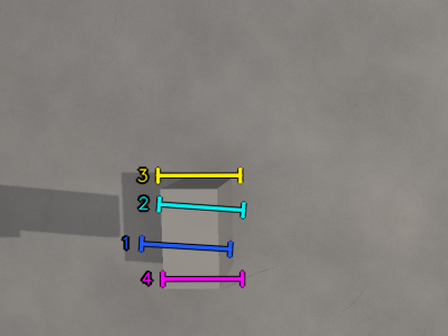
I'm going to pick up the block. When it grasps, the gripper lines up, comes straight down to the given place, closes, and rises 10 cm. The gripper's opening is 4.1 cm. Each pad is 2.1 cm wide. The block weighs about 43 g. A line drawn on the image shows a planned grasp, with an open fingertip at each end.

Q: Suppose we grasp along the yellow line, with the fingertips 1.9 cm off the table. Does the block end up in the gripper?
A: Yes.
